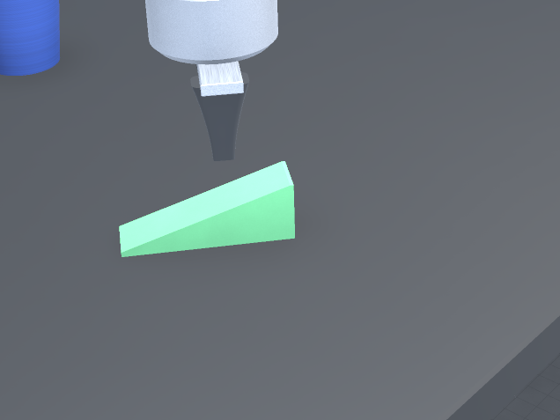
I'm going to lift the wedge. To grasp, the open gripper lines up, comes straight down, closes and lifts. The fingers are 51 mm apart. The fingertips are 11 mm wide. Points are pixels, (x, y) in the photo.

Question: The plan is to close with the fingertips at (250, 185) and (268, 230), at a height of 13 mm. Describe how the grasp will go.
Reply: It's held firmly, and lifts cleanly.
